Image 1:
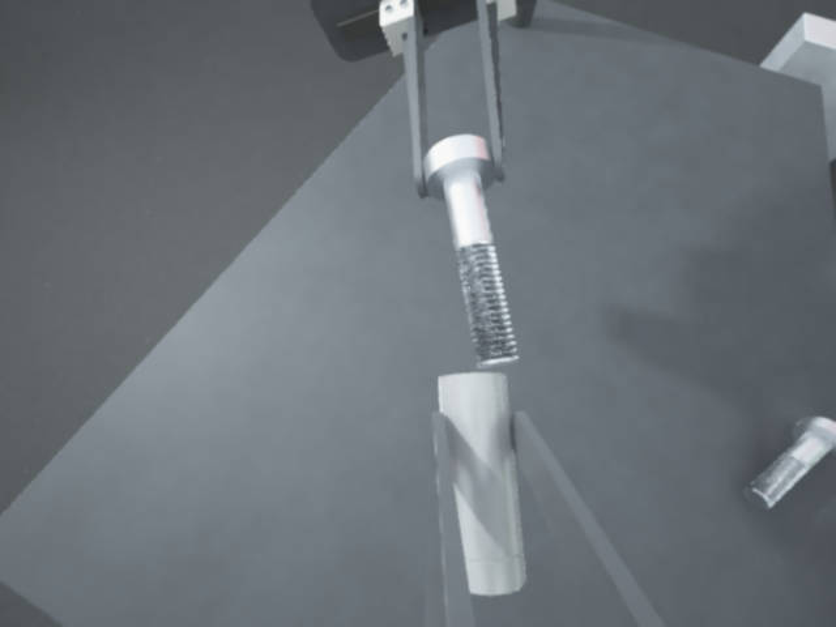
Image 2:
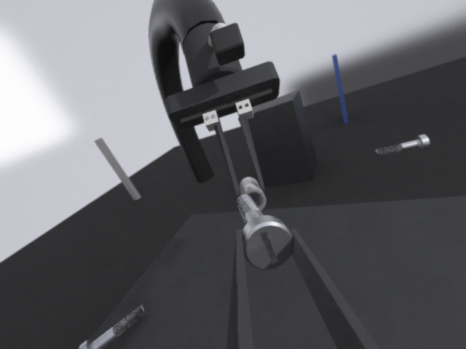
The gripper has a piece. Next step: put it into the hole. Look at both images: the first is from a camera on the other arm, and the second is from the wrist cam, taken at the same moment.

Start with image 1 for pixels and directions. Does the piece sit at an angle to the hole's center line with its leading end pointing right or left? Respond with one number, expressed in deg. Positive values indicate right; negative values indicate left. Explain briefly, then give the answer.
Leading end at (497, 364)
50 mm back along its center line: (473, 243)
If it were straight, that would be at (485, 241)
The difference has a component of 12.4 px left
At about 2.5 px/mm, that's 12.4 / 2.5 = 5.0 mm
Its back end leans asin(5.0 / 50) = 6° that way, so its leading end points right
=> 6
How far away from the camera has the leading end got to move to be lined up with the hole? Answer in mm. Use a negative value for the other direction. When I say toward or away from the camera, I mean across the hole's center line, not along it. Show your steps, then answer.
Image 1: leading end at (497, 364), hole at (471, 376)
Image 2: leading end at (244, 201), hole at (254, 201)
Let g be the gap along the axis, d the offset away from image 1's camera, and s the offset to the right in image 1
s ≈ 9.9 mm
In image 1 it looks 3.8 mm out along the axis: 1.0 g - 0.09 d = 3.8
In image 2 it looks -2.6 mm out along the axis: 0.32 g + 0.93 d - 0.2 s = -2.6
Solving: g = 3.6 mm, d = -1.9 mm
=> 1.9
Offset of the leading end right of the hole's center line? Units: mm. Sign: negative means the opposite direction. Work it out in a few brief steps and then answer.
Leading end at (497, 364), hole at (471, 376)
Gap along the axis ≈ 3.6 mm
Pushed straight in, it lands at (498, 374)
Its miss has a component of 27.0 px right
Scale that way ≈ 2.72 px/mm
Offset = 27.0 / 2.72 = 9.9 mm
=> 9.9
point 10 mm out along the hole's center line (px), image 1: (469, 350)
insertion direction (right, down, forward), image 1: [0.04, 0.96, -0.26]
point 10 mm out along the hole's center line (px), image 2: (255, 204)
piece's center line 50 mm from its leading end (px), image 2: (254, 220)
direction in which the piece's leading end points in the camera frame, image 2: [-0.10, -0.16, 0.98]
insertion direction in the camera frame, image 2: [-0.01, -0.18, 0.98]
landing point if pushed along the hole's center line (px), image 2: (244, 200)
